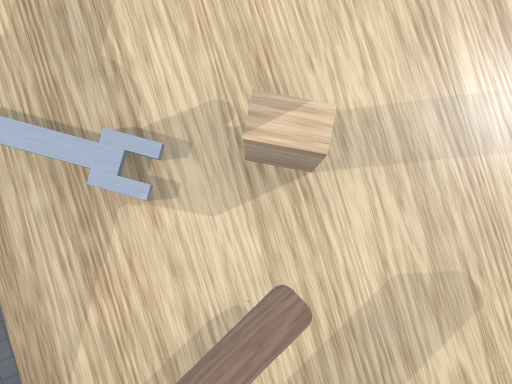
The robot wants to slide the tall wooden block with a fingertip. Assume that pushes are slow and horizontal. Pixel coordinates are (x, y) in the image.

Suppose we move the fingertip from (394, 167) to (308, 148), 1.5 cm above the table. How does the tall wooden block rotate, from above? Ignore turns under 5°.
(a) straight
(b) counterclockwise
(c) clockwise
a
